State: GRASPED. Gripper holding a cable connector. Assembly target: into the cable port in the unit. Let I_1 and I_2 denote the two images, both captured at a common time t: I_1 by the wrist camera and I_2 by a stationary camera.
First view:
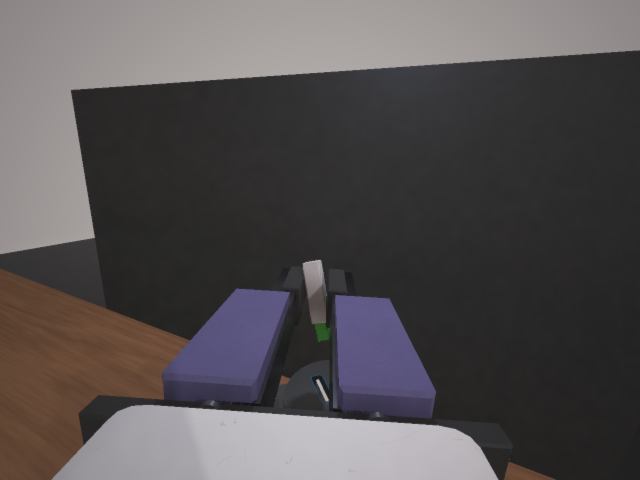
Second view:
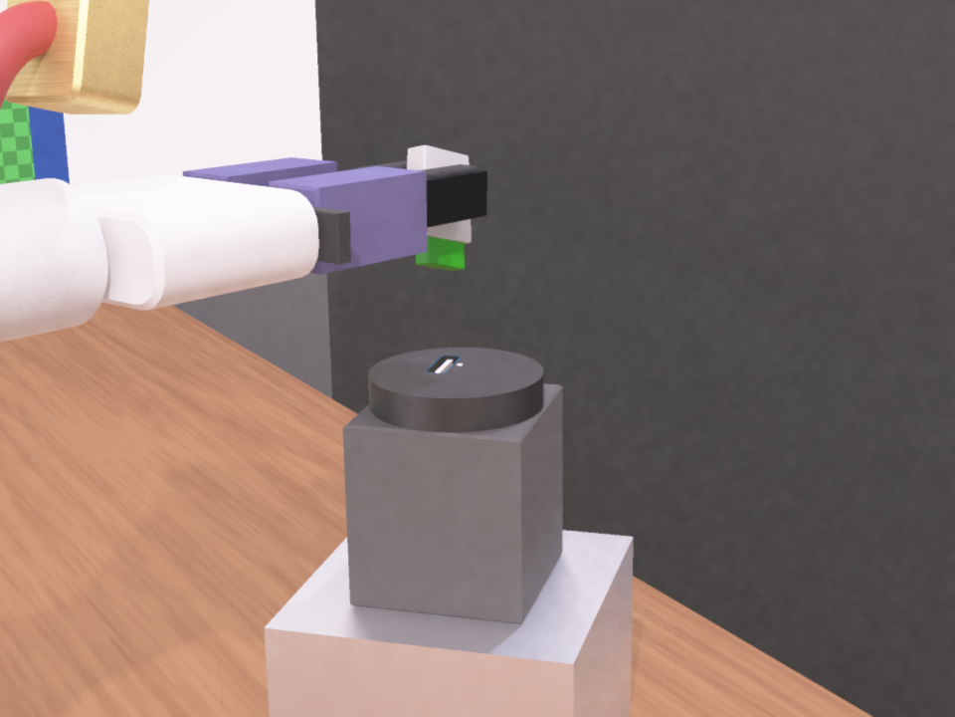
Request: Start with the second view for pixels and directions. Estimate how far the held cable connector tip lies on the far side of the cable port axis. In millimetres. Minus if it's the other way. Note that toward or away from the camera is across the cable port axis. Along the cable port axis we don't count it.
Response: 1.6
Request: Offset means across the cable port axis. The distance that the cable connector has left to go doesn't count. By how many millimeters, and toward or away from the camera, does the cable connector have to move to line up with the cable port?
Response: 1.6 mm toward the camera.
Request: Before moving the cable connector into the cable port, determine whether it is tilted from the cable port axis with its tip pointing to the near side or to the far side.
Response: near side
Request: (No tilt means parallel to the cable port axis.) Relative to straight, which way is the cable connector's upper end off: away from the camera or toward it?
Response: Its upper end is off away from the camera.
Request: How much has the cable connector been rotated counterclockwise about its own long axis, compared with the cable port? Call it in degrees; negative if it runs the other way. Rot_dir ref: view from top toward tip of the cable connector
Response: -22
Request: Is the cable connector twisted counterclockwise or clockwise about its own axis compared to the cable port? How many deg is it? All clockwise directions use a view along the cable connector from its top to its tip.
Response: 22° clockwise
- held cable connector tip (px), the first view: x=324, y=334
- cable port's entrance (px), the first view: x=322, y=388
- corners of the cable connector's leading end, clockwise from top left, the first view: x=319, y=330, x=330, y=328, x=329, y=339, x=317, y=341
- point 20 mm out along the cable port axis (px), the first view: x=324, y=360
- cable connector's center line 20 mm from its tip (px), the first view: x=318, y=299
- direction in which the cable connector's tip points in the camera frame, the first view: [0.16, 0.99, -0.03]
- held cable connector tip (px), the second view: x=440, y=267
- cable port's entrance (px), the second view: x=443, y=364
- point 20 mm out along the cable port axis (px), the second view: x=442, y=310
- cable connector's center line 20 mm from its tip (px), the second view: x=439, y=211
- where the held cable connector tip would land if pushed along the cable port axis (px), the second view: x=442, y=362
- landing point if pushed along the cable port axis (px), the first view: x=320, y=387
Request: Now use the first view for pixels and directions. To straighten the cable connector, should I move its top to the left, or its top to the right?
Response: Top to the right
